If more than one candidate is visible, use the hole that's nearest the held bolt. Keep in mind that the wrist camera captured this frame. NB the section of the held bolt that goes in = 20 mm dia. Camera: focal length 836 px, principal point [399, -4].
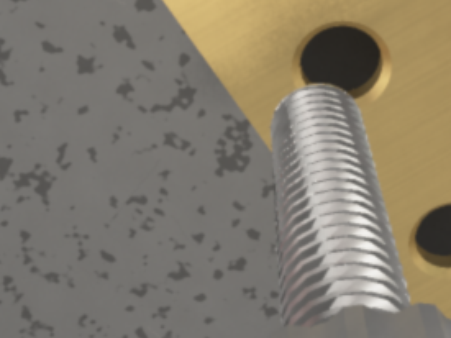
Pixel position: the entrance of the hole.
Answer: [341, 67]
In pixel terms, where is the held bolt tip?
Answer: [316, 123]
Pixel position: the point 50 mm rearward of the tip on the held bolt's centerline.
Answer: [340, 275]
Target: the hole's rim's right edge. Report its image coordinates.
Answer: [383, 62]
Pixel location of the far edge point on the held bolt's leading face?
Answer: [321, 159]
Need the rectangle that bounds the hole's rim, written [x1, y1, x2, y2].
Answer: [300, 28, 383, 105]
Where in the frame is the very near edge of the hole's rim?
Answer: [337, 28]
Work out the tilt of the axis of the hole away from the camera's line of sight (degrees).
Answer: 24.5°
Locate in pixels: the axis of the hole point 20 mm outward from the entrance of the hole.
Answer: [347, 104]
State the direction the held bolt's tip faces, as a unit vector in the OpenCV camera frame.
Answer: [-0.17, -0.34, 0.92]
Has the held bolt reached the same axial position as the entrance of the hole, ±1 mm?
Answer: No
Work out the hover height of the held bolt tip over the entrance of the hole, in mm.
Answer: 27.5 mm
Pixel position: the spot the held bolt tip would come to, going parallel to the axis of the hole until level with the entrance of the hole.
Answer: [312, 69]
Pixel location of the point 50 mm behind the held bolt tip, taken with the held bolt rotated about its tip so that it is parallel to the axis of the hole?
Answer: [328, 272]
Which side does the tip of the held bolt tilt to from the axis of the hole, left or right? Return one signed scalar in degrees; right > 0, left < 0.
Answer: -2.0
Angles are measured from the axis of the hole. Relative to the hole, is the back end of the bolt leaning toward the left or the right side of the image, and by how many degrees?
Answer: Toward the right side, 2.0 degrees
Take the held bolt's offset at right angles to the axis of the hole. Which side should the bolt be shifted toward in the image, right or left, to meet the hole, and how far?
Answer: Right, 7.3 mm
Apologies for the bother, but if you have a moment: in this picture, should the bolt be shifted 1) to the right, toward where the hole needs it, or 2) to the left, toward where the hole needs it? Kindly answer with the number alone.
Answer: 1
